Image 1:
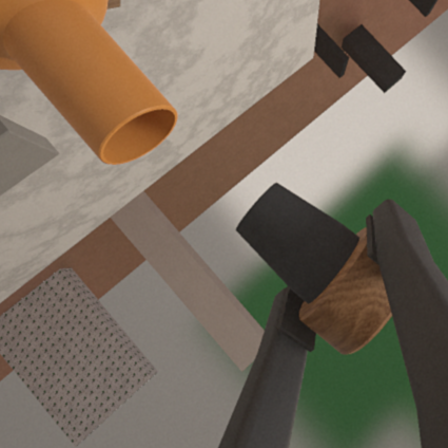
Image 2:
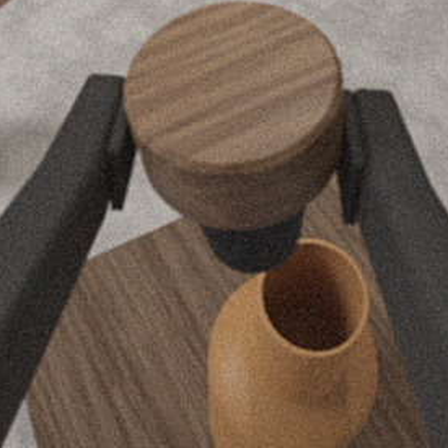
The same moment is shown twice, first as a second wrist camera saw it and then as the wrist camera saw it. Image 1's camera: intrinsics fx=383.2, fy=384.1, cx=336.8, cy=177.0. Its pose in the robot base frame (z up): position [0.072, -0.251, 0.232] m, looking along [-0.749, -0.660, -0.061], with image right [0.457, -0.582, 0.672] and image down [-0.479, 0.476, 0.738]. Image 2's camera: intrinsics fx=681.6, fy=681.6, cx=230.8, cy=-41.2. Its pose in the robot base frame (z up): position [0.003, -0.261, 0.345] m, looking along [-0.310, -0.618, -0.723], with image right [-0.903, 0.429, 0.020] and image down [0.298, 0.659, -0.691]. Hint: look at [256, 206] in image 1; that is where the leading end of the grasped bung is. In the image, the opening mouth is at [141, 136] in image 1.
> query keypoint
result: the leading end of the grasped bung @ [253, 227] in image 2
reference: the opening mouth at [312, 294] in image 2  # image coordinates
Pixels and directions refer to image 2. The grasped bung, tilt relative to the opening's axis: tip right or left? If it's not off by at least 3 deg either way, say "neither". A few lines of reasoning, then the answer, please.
Tip at [253, 227]
30 mm back along its center line: [240, 133]
If it were straight, that would be at [261, 150]
The difference has a component of 25.3 px left
At about 6.18 px/mm, that's 25.3 / 6.18 = 4.1 mm
Its rear end leans asin(4.1 / 30) = 8° that way, so its tip points right
Answer: right
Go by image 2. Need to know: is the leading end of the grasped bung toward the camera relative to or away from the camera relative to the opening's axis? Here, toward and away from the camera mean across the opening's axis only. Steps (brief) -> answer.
Image 2: tip at [253, 227], opening at [312, 294]
Image 1: tip at [256, 206], opening at [141, 136]
Let g be the gap along the axis, d the offset away from image 2's camera, and s the offset to the right in image 2
s ≈ -15.1 mm
In image 2 it looks 6.8 mm out along the axis: 0.32 g + 0.94 d + 0.12 s = 6.8
In image 1 it looks 33.3 mm out along the axis: 0.9 g + 0.39 d + 0.18 s = 33.3
Solving: g = 42.3 mm, d = -5.2 mm
Answer: toward
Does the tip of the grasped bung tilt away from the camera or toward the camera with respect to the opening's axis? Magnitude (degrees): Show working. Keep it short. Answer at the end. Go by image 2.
Tip at [253, 227]
30 mm back along its center line: [240, 133]
If it were straight, that would be at [261, 150]
The difference has a component of 12.2 px away from the camera
At about 5.6 px/mm, that's 12.2 / 5.6 = 2.2 mm
Its rear end leans asin(2.2 / 30) = 4° that way, so its tip points toward the camera
Answer: toward, 4 deg
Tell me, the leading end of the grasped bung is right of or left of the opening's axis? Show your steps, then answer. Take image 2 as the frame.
Tip at [253, 227], opening at [312, 294]
Gap along the axis ≈ 42.3 mm
Pushed straight in, it lands at [245, 299]
Its miss has a component of 64.7 px left
Scale that way ≈ 4.28 px/mm
Offset = 64.7 / 4.28 = 15.1 mm
Answer: left
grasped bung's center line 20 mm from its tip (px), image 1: [310, 250]
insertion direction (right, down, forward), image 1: [-0.67, -0.74, 0.06]
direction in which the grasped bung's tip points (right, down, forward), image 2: [0.09, 0.76, 0.64]
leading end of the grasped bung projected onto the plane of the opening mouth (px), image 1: [163, 100]
